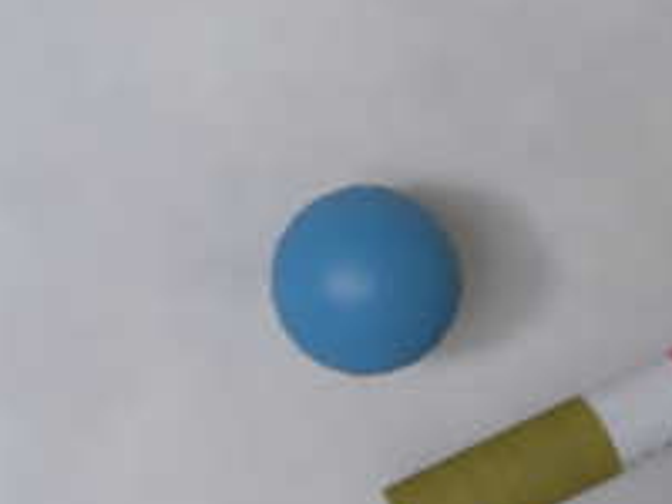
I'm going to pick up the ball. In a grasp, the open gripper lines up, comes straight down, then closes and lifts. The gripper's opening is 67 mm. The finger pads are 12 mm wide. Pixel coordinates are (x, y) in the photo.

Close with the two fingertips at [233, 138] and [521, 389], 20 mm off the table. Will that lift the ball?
Yes.
